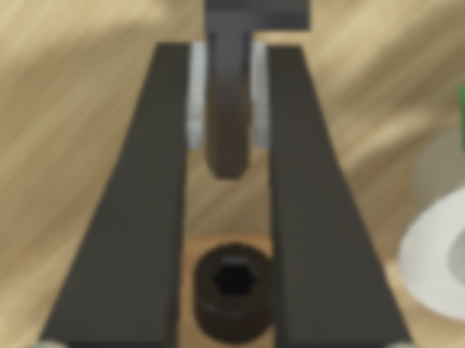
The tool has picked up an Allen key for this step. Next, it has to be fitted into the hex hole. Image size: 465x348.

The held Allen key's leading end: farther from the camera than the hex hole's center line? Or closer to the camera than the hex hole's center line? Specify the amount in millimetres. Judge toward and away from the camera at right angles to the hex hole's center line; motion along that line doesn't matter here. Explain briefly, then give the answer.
Leading end at (227, 168), hex hole at (235, 276)
Gap along the axis ≈ 23.1 mm
Pushed straight in, it lands at (227, 244)
Its miss has a component of 32.0 px farther from the camera
Scale that way ≈ 4.11 px/mm
Offset = 32.0 / 4.11 = 7.8 mm
=> 7.8 mm farther
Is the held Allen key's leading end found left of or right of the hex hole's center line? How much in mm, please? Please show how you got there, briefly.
Leading end at (227, 168), hex hole at (235, 276)
Gap along the axis ≈ 23.1 mm
Pushed straight in, it lands at (227, 244)
Its miss has a component of 7.9 px left
Scale that way ≈ 4.86 px/mm
Offset = 7.9 / 4.86 = 1.6 mm
=> 1.6 mm left
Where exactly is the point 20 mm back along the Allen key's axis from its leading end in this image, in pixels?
(228, 91)
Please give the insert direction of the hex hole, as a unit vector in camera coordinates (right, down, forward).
[-0.01, 0.83, 0.56]
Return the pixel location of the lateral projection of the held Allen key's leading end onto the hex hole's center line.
(236, 199)
